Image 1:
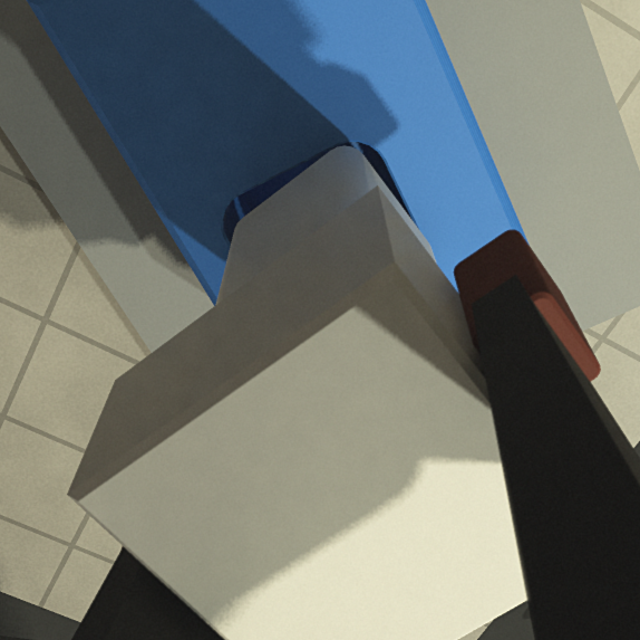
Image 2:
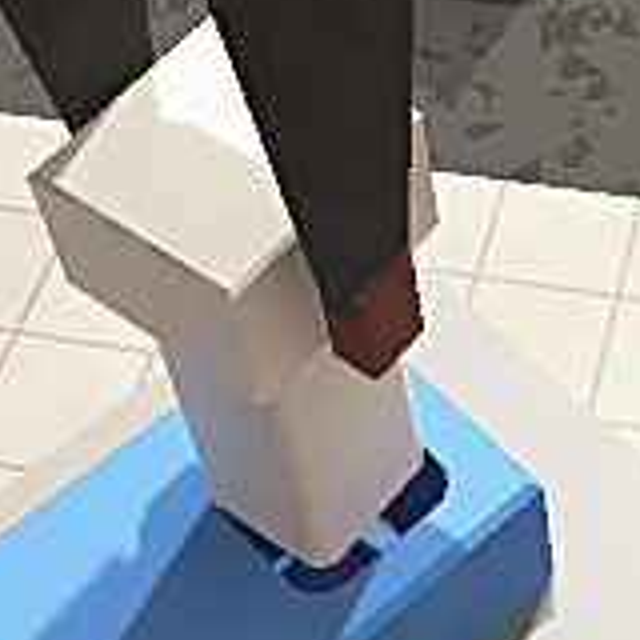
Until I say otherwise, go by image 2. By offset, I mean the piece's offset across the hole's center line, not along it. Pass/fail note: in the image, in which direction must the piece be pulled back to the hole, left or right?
Right
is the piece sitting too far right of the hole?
no
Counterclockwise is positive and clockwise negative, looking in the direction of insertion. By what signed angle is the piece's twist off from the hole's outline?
+10°
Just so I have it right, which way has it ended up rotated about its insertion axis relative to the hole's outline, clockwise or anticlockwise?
Anticlockwise
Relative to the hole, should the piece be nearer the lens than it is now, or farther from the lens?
Nearer
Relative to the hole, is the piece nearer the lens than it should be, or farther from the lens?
Farther
